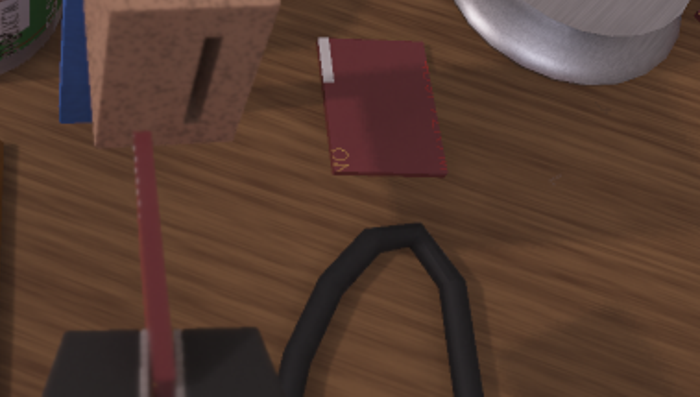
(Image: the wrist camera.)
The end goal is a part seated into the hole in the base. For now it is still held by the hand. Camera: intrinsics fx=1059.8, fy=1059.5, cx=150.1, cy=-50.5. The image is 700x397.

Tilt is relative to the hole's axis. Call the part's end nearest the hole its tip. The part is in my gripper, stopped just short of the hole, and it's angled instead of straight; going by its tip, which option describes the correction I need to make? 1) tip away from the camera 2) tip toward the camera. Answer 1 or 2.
2
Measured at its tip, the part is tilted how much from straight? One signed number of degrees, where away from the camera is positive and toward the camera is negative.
+17°
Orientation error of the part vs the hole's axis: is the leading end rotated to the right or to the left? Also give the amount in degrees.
0 deg
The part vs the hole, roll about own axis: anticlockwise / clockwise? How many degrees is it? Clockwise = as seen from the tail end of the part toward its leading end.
5 deg anticlockwise
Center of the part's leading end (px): [144, 196]
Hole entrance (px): [201, 83]
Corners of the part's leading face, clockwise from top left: [133, 131], [150, 129], [155, 254], [139, 256]
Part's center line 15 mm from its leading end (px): [154, 299]
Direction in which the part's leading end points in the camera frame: [-0.08, -0.60, 0.79]
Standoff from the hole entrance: 15.1 mm
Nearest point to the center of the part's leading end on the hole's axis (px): [217, 189]
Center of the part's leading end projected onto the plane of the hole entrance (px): [133, 89]
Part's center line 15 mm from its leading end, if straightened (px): [157, 317]
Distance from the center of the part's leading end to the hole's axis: 9.1 mm
